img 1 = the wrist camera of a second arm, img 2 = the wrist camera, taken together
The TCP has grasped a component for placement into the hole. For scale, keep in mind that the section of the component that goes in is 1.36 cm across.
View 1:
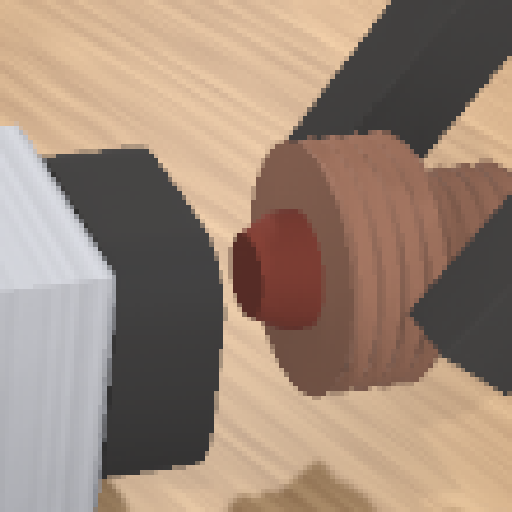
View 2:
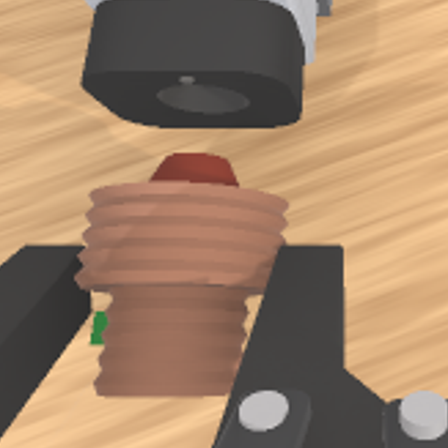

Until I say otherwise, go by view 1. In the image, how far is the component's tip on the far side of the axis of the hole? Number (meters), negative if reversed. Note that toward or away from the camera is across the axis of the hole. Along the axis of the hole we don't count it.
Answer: 0.0001

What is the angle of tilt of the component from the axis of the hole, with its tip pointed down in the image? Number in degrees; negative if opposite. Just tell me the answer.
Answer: 0

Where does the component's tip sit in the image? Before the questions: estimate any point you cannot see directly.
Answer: [246, 275]

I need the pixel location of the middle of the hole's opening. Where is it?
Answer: [163, 284]

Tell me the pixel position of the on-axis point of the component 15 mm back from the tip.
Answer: [368, 260]

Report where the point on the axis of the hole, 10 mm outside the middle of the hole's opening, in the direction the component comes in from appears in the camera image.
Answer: [247, 274]

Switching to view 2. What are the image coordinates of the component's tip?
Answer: [197, 160]

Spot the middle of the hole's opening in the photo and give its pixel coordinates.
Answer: [204, 99]

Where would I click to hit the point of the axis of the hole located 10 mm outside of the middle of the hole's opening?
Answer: [196, 161]

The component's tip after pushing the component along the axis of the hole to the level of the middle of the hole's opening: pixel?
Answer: [204, 100]

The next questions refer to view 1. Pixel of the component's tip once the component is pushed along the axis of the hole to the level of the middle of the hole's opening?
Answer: [163, 285]
